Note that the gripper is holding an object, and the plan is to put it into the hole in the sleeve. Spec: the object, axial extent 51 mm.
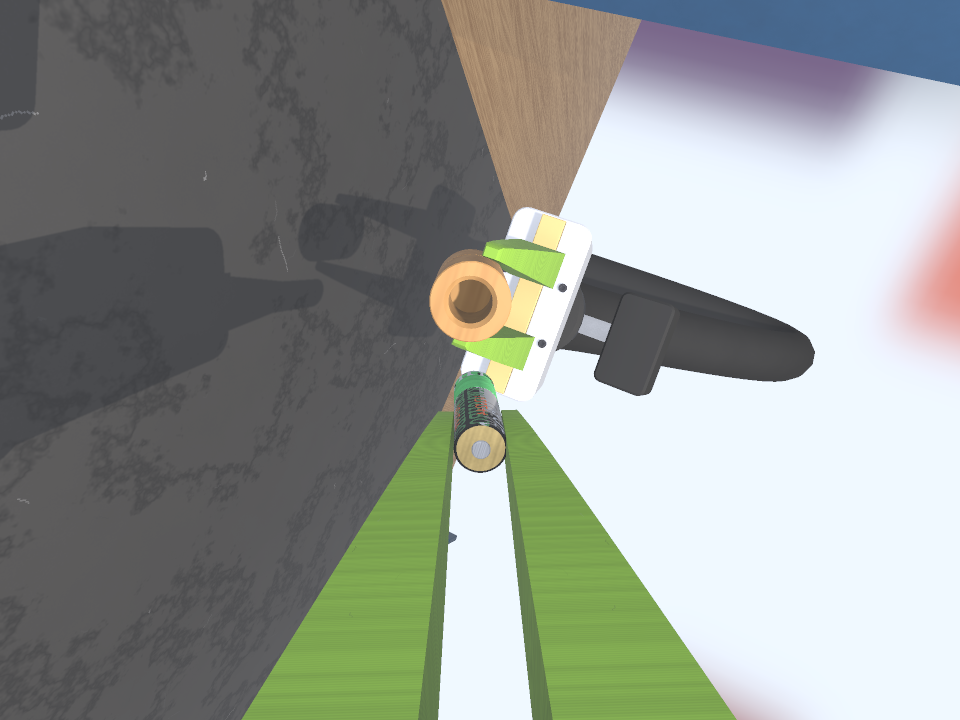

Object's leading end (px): (474, 390)
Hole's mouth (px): (470, 302)
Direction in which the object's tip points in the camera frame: [-0.04, -0.26, 0.97]
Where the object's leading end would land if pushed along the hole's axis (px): (474, 387)

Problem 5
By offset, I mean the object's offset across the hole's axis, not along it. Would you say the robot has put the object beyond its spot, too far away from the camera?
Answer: Yes

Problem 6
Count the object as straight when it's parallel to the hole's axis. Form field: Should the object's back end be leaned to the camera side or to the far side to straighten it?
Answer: The back end should be leaned 2° to the far side.

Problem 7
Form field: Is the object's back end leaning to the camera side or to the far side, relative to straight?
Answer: The back end leans 2° to the camera side.

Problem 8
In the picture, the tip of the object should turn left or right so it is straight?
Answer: right

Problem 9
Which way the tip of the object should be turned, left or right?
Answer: It should be turned to the right.
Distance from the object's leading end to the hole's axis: 30.5 mm
